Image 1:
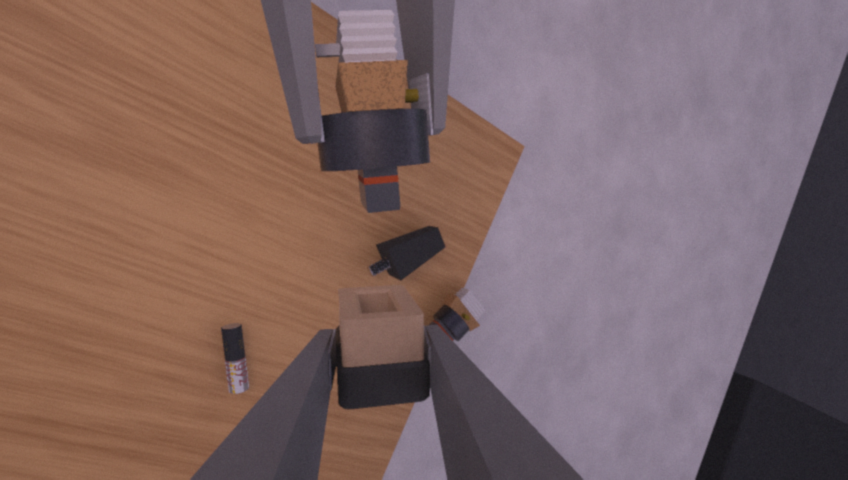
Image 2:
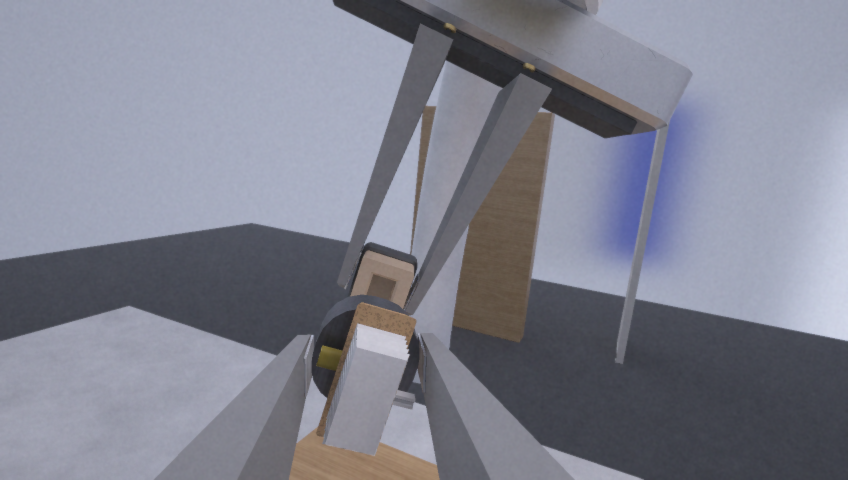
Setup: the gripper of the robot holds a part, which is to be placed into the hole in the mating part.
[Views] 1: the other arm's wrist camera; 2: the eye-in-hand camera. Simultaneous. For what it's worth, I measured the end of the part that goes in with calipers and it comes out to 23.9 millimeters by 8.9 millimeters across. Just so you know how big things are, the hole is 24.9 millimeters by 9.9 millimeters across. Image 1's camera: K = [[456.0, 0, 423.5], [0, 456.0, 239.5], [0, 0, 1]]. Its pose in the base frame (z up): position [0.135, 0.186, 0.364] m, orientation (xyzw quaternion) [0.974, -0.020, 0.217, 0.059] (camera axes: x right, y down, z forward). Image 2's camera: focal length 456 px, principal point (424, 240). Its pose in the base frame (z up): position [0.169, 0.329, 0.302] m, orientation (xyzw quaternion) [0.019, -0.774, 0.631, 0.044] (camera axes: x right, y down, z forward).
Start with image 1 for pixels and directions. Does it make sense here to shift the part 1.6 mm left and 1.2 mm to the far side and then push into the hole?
No. Swing the part's tail end 4° right and 4° to the far side, pivoting on its tip. Then make that move, and guide it straight in.
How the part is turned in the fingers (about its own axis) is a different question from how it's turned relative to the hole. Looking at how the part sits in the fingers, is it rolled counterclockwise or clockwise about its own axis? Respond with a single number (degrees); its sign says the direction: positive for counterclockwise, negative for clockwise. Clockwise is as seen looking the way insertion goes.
-17
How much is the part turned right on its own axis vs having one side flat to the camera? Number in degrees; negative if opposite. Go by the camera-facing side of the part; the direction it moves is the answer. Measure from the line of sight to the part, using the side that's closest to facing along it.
6
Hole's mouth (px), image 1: (376, 300)
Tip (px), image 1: (379, 206)
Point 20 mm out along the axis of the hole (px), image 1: (374, 233)
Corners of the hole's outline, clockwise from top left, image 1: (357, 291), (387, 289), (399, 310), (362, 312)
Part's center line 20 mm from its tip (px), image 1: (372, 136)
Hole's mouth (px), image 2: (375, 306)
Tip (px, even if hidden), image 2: (366, 329)
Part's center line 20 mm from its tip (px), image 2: (366, 352)
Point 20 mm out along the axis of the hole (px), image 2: (371, 325)
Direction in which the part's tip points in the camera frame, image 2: [-0.12, -0.17, 0.98]
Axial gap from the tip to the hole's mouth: 27.9 mm
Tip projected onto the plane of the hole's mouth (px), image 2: (373, 302)
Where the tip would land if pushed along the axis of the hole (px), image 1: (381, 300)
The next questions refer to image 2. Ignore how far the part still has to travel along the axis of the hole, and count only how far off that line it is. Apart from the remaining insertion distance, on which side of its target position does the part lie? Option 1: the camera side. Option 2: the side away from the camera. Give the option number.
1
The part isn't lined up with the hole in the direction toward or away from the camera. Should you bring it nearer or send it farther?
Farther
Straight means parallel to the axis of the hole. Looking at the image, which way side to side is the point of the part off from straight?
Left
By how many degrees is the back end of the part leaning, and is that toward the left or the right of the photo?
5°, toward the right.
